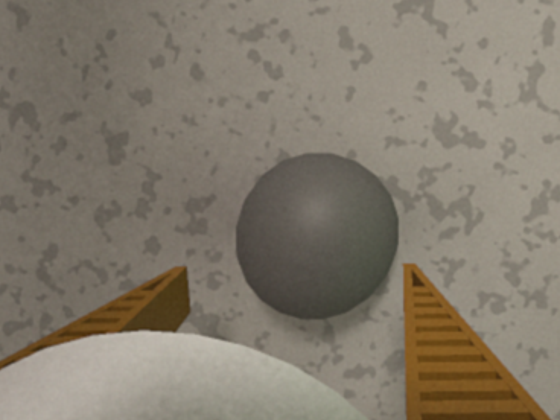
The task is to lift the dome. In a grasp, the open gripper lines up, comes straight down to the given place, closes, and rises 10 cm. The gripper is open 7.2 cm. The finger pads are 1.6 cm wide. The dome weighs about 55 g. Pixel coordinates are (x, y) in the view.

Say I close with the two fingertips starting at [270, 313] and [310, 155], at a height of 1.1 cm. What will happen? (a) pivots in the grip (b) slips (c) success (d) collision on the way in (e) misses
c
